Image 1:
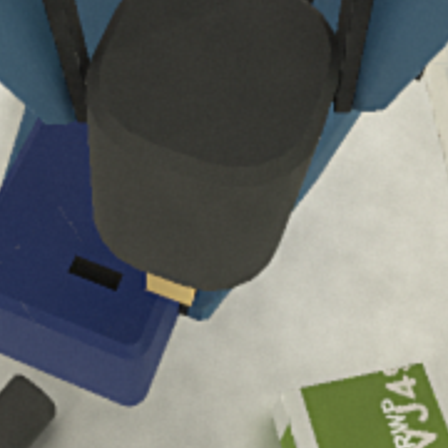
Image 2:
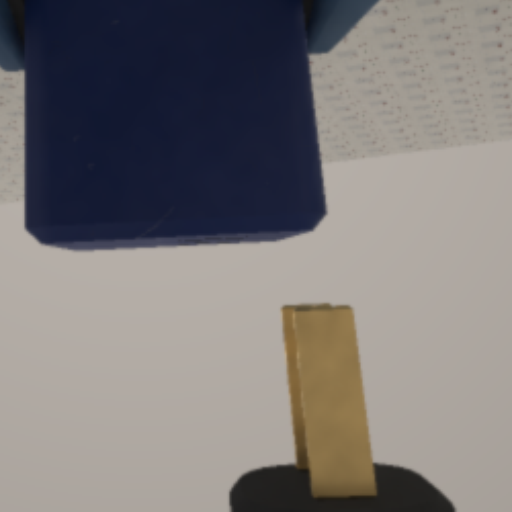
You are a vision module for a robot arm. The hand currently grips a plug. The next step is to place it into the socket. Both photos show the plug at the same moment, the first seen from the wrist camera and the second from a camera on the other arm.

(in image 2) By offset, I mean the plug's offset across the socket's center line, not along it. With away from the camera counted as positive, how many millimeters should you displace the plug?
-2 mm
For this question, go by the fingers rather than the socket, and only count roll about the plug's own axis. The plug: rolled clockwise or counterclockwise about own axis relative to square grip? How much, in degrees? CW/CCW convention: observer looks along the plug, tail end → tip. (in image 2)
clockwise, 21°
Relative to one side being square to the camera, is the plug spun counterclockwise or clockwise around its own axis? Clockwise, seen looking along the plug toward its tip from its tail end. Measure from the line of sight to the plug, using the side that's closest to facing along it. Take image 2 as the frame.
clockwise
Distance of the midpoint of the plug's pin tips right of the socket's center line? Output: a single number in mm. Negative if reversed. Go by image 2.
+11
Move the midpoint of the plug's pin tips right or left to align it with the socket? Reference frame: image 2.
left
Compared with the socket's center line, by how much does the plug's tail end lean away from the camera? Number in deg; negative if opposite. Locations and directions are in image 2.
-1
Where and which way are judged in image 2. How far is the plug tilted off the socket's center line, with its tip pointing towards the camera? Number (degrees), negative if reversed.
-1
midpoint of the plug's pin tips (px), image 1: (185, 251)
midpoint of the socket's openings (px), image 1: (113, 234)
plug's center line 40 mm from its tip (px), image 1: (209, 102)
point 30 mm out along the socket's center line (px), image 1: (109, 142)
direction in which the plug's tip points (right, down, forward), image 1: [-0.04, 0.53, 0.85]
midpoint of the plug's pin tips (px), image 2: (313, 305)
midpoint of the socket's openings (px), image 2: (210, 241)
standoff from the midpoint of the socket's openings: 8 mm
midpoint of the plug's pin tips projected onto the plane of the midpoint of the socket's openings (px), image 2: (306, 236)
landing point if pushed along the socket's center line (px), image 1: (183, 270)
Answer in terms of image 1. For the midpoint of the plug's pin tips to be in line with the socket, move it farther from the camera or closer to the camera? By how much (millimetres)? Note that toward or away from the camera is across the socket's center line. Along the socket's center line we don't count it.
farther, 5 mm
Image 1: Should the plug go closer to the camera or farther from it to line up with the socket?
Farther
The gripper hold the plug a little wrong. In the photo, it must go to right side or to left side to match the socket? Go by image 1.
Left side
